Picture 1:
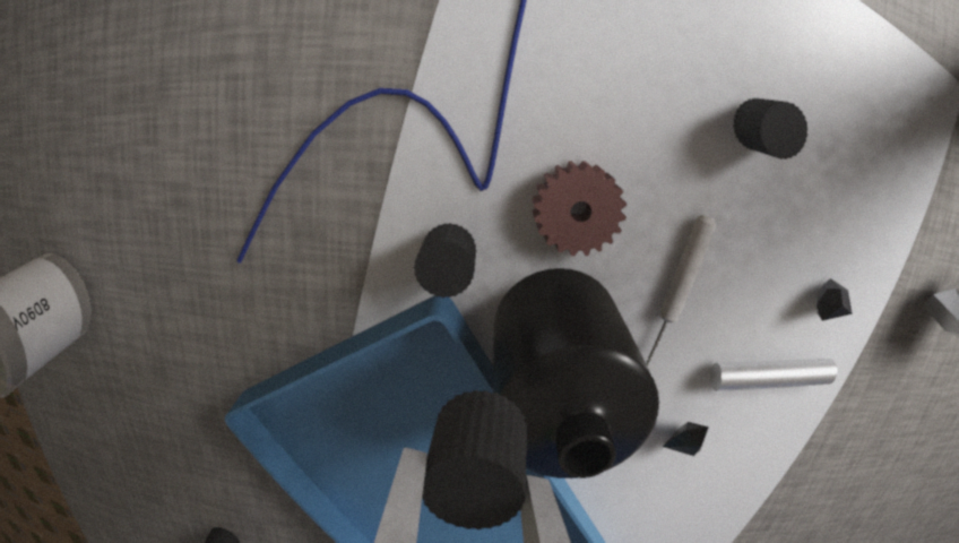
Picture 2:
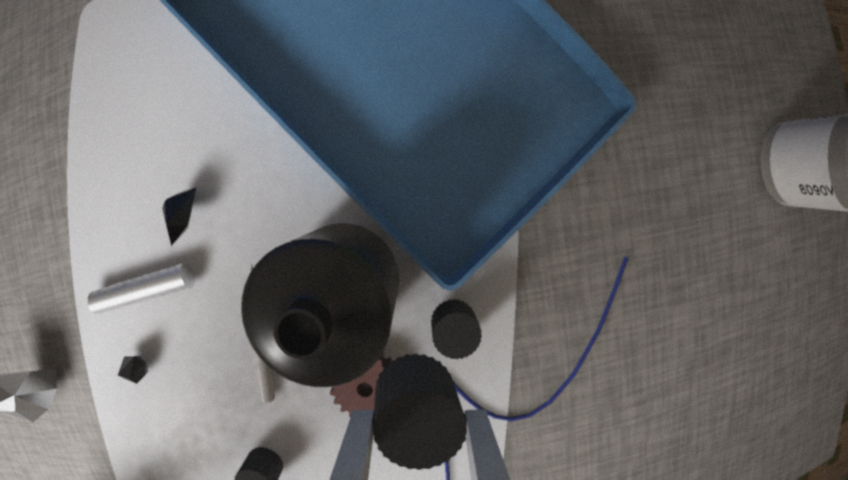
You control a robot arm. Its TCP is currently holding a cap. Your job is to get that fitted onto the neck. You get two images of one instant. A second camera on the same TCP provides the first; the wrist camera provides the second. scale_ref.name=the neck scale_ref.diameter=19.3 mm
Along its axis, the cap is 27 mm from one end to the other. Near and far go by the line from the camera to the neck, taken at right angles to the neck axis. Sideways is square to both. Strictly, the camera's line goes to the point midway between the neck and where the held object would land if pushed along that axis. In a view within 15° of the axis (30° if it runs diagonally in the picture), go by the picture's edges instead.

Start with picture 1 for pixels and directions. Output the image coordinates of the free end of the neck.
(587, 458)

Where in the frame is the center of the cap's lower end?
(481, 427)

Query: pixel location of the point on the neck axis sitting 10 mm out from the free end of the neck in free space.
(592, 479)

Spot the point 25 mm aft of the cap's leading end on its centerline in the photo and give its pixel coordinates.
(472, 489)

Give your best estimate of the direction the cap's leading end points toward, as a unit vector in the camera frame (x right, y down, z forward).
[0.09, -0.34, 0.94]

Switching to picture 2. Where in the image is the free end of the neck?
(299, 334)

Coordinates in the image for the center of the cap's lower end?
(414, 389)

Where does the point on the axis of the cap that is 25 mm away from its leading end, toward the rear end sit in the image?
(420, 428)

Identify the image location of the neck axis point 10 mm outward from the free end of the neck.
(291, 344)

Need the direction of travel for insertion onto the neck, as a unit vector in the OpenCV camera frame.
[-0.01, -0.12, 0.99]

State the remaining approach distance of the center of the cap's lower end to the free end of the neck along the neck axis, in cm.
1.3 cm

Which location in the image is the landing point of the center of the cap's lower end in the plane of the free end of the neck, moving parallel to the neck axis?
(415, 373)

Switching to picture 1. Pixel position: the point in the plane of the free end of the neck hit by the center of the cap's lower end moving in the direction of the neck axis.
(482, 400)

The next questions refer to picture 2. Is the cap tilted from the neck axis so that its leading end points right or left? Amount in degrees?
left, 3°

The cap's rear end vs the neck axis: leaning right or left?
right

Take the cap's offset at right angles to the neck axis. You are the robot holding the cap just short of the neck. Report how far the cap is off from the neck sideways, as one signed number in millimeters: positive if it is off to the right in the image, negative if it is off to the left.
+42 mm

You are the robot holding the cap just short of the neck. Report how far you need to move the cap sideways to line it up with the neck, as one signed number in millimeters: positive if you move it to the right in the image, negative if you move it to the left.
-42 mm

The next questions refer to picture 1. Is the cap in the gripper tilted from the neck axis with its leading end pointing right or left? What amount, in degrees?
right, 3°
